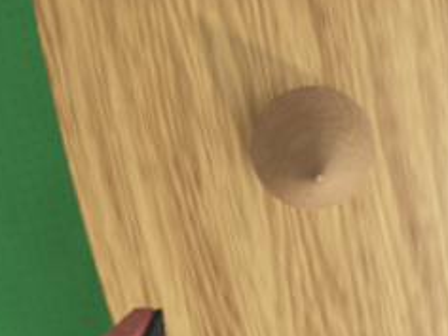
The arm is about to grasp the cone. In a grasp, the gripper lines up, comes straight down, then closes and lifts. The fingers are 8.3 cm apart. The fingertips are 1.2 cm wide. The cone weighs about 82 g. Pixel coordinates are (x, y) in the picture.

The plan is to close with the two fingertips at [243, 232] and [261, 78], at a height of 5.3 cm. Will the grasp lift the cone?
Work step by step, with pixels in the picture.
Way in: clear.
Between the pads: nothing. They close 1.3 cm to the side of it.
Answer: No
